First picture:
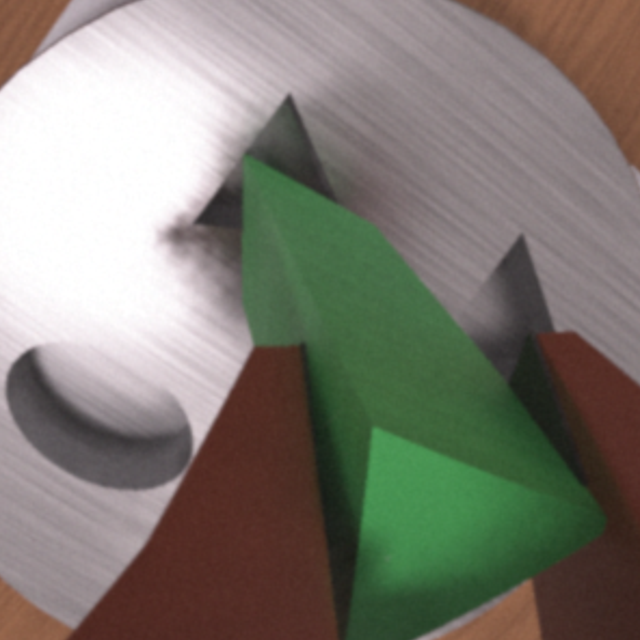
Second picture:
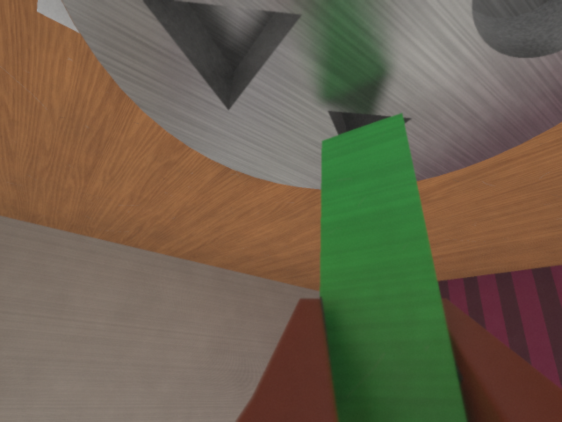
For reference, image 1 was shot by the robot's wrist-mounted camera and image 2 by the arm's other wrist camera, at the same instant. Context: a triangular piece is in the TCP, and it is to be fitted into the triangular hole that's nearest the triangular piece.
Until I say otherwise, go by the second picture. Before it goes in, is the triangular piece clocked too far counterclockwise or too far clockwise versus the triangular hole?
counterclockwise
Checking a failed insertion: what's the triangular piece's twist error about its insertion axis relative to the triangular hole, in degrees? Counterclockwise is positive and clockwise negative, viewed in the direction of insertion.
36.0°
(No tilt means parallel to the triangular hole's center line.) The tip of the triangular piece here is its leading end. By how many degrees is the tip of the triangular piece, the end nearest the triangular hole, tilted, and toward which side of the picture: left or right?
2.0° to the right
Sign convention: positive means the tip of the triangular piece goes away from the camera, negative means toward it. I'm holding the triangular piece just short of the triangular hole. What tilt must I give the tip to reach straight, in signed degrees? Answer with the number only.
-5.3
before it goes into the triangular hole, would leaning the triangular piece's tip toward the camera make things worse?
no
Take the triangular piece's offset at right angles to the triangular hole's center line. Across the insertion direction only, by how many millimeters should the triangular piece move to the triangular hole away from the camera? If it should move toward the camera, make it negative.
+6 mm
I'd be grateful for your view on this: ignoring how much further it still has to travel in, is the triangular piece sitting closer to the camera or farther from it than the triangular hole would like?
closer
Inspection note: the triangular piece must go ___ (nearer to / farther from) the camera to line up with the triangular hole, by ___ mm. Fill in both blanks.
Farther from, 6 mm
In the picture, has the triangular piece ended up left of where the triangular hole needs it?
No
